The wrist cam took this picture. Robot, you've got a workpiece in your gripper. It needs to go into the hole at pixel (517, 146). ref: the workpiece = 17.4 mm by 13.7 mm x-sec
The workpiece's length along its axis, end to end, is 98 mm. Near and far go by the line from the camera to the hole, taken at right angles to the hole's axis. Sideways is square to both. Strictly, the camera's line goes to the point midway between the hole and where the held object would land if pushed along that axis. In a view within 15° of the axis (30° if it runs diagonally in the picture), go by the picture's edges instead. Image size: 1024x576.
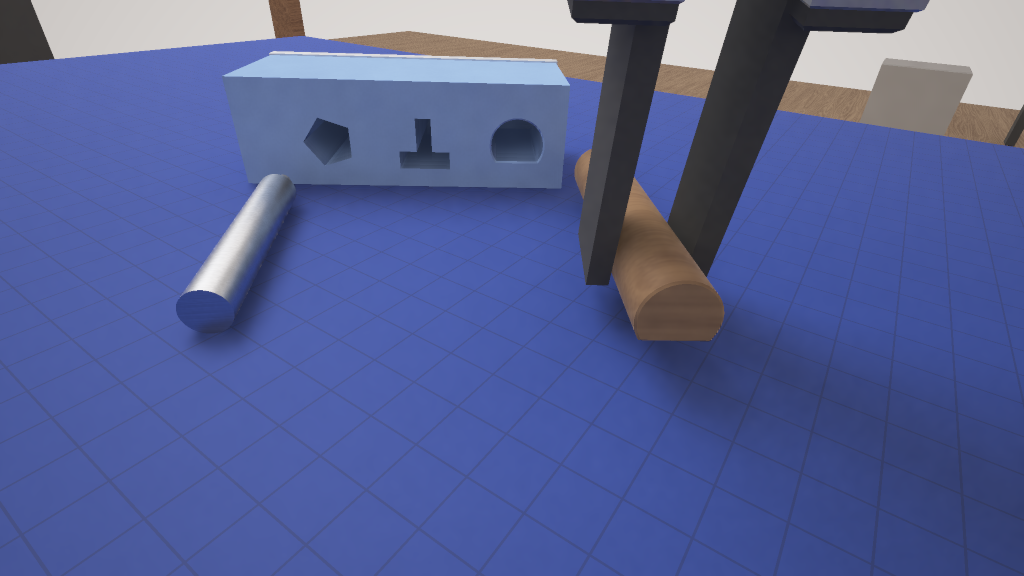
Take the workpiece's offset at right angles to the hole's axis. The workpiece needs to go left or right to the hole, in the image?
Left
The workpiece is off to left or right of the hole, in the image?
Right
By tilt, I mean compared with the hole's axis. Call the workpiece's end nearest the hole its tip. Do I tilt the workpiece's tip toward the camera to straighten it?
Yes.
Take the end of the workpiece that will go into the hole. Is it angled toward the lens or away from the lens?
Away from the lens
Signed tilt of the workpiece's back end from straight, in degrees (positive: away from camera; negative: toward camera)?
-3°
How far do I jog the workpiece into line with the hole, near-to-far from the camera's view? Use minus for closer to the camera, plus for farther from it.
-16 mm
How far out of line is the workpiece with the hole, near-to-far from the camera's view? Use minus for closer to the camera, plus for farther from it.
+16 mm
